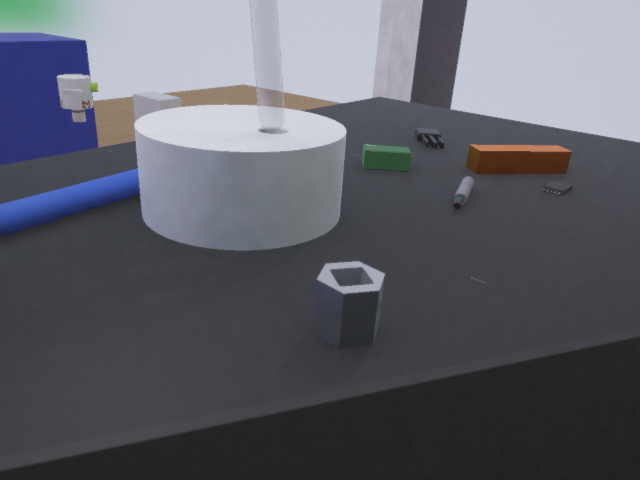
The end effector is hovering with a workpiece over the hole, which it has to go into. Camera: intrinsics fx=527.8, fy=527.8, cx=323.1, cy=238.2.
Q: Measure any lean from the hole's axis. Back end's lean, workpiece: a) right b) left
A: b
